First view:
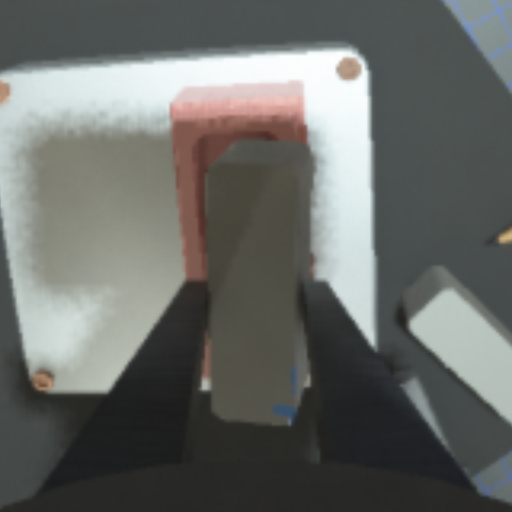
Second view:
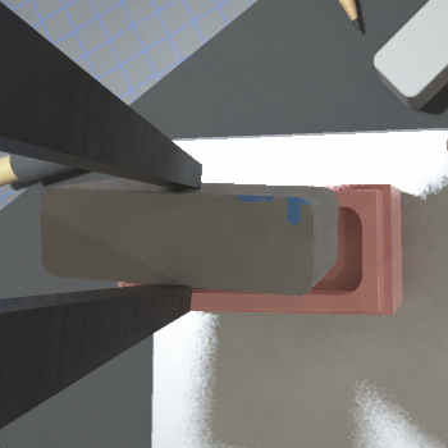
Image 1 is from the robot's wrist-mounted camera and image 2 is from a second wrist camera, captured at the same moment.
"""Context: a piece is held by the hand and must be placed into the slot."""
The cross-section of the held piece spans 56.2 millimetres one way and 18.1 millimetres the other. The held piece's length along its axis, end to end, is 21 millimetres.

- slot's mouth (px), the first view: (244, 254)
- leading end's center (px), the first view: (270, 265)
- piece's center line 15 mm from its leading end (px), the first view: (257, 290)
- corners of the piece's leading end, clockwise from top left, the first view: (229, 138), (313, 141), (309, 381), (232, 374)
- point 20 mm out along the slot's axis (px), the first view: (239, 286)
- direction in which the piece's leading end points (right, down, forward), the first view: [0.19, -0.24, 0.95]
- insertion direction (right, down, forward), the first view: [0.03, -0.25, 0.97]
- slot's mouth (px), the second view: (242, 250)
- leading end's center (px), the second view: (214, 222)
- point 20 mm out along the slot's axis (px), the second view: (208, 254)
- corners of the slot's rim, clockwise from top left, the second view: (131, 209), (361, 205), (362, 295), (130, 292)
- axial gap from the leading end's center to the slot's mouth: 12.7 mm
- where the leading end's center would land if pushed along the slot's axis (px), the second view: (235, 223)
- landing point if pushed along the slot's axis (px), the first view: (272, 246)

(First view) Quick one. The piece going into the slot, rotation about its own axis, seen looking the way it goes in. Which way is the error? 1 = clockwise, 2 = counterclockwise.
1

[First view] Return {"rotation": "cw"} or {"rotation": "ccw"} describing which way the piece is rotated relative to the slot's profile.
{"rotation": "cw"}

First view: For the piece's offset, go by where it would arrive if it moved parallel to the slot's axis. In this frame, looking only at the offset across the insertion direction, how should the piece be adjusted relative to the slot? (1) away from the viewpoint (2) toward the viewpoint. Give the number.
1

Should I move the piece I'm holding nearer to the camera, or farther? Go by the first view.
I should move it farther.
